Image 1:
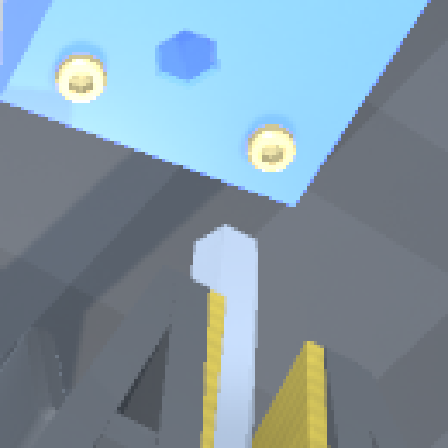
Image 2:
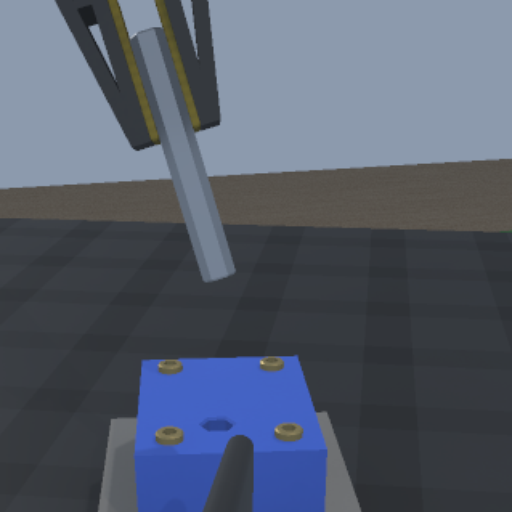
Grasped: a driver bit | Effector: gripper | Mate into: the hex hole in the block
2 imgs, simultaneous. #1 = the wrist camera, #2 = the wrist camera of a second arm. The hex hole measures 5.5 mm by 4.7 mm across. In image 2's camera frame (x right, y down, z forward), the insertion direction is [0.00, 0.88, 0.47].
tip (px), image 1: [227, 256]
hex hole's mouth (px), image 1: [186, 58]
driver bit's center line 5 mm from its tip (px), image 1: [224, 288]
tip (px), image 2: [220, 277]
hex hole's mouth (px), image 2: [217, 423]
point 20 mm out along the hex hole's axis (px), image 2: [215, 307]
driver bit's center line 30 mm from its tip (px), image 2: [159, 77]
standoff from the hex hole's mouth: 24.7 mm
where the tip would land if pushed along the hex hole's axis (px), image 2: [222, 422]
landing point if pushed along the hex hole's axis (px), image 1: [196, 59]

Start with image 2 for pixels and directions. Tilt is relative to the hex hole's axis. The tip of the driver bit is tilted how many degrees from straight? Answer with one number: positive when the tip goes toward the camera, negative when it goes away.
+12°

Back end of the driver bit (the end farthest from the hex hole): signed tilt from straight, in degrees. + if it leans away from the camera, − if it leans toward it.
12°

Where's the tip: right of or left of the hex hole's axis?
right

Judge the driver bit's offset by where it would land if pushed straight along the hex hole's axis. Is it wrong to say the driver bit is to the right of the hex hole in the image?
No

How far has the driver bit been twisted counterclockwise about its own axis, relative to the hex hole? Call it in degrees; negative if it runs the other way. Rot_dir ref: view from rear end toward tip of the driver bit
1

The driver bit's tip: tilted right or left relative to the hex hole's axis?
right

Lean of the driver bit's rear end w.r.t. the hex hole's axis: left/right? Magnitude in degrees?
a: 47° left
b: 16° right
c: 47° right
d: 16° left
d
